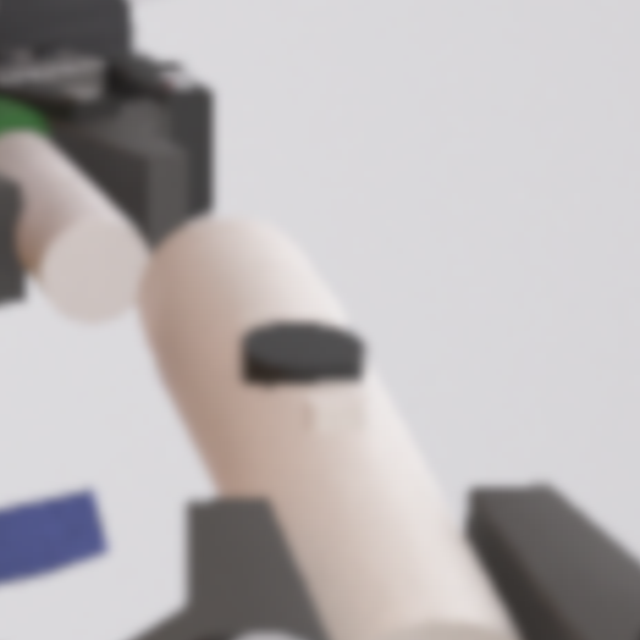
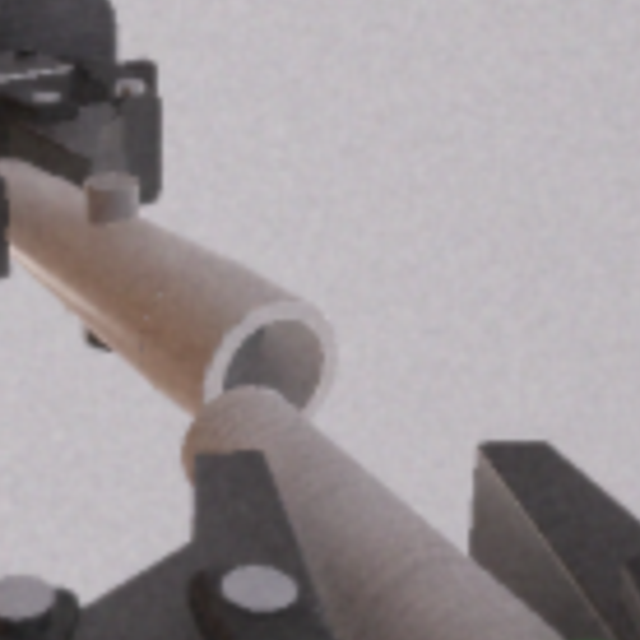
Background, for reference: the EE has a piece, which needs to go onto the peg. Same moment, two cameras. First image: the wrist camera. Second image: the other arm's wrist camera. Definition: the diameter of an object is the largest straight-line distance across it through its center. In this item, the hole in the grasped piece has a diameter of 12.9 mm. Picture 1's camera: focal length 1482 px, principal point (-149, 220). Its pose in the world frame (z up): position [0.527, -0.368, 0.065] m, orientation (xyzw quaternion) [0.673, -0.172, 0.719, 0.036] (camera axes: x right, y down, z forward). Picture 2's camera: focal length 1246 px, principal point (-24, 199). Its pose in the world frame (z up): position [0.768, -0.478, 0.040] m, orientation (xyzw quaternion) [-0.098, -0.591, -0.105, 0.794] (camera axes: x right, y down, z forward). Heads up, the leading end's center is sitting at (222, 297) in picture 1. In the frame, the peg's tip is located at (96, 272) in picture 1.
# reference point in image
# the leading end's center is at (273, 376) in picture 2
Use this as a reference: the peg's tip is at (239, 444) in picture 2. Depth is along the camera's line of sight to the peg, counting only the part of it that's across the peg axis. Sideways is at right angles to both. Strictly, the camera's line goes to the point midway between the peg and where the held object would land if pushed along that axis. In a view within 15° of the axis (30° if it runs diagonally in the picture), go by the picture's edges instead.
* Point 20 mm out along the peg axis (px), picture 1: (150, 339)
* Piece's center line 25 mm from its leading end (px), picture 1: (280, 407)
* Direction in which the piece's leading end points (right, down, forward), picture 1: [0.04, -0.32, 0.95]
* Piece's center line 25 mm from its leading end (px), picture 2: (146, 291)
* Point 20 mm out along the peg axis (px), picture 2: (153, 359)
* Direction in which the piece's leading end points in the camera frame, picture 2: [0.41, 0.29, -0.87]
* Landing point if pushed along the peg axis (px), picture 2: (334, 427)
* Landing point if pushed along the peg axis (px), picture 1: (186, 261)

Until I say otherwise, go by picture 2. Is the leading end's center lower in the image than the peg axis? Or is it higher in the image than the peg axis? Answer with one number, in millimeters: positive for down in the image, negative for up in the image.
-7

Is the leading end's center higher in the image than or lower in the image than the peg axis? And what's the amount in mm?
7 mm higher

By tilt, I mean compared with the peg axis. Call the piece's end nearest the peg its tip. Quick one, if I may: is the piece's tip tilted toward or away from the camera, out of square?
Away

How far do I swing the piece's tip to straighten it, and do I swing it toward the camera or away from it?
7°, toward the camera

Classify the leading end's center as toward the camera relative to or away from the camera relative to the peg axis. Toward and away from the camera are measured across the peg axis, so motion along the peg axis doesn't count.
Away

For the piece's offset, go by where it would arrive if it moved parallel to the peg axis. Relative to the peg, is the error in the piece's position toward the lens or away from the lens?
Away from the lens

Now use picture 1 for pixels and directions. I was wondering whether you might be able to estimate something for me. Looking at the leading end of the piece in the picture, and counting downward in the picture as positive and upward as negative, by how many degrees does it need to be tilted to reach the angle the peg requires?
+2°

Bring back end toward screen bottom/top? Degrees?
Toward screen top, 2°
